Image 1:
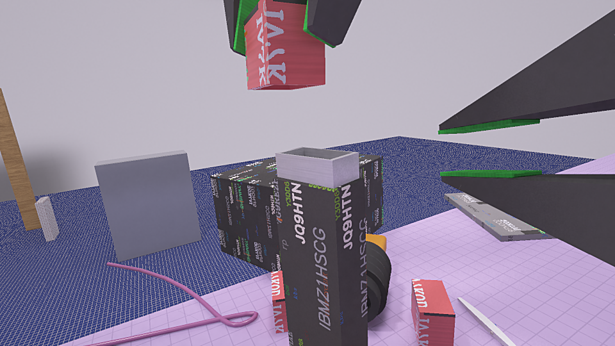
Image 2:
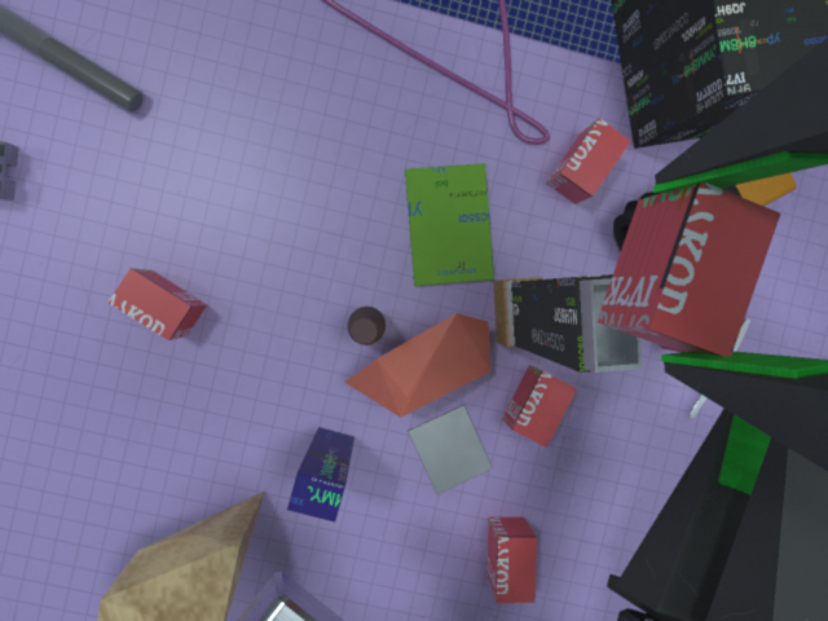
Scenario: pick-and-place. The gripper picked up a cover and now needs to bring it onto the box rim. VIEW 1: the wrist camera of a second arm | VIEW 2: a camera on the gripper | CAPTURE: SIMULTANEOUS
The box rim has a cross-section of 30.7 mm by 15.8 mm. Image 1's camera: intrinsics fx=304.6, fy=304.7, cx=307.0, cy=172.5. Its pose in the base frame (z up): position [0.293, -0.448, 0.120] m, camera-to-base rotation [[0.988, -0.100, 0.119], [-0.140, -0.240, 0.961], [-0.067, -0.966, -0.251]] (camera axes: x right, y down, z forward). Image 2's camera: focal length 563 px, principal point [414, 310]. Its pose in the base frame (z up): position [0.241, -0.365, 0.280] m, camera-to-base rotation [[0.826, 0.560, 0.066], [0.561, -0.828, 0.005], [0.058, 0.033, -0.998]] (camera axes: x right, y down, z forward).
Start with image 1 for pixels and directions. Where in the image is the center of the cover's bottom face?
[282, 87]

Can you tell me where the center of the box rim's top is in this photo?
[315, 152]

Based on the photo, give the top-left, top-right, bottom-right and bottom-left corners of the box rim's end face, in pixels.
[275, 153], [302, 146], [358, 152], [332, 160]

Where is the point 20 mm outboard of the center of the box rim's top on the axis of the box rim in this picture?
[312, 101]

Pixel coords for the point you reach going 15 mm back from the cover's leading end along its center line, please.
[281, 49]

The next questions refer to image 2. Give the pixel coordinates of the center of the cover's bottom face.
[650, 274]

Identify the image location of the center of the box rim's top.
[616, 324]

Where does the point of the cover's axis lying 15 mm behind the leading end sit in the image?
[681, 272]

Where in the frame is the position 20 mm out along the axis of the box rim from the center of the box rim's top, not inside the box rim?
[644, 328]

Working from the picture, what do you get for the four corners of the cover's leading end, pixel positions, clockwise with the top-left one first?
[638, 200], [705, 226], [663, 346], [595, 322]

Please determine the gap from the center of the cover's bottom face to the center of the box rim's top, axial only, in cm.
2.6 cm

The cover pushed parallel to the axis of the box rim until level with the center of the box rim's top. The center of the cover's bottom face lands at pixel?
[613, 276]

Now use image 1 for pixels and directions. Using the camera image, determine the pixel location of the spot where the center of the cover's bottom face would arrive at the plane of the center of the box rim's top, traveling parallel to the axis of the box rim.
[288, 149]

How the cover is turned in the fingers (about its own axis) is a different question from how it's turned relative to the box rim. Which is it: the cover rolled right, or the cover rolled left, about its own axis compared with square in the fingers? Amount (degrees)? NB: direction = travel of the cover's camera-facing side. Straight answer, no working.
Left, 23°

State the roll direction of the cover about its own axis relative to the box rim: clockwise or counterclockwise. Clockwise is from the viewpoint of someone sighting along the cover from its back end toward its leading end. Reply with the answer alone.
Clockwise

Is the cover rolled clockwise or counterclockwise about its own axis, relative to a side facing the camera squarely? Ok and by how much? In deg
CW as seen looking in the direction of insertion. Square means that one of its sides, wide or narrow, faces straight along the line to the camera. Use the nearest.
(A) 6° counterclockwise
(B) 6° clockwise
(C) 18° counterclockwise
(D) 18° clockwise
C

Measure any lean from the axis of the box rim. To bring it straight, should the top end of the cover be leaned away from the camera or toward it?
Lean it 2 degrees toward the camera.

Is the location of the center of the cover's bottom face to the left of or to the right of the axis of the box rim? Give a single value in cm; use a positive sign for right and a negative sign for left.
-1.1

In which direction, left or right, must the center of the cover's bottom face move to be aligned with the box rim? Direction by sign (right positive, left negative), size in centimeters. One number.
1.1

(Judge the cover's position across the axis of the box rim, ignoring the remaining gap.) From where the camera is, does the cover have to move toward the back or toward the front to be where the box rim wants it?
front

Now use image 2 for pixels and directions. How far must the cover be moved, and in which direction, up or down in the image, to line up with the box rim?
16 mm down
